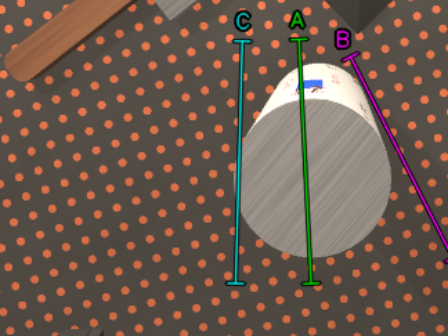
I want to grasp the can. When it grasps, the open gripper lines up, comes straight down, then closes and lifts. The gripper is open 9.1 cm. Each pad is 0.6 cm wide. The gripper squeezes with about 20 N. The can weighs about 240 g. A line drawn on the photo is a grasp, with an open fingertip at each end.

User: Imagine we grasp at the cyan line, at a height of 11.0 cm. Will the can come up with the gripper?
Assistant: No
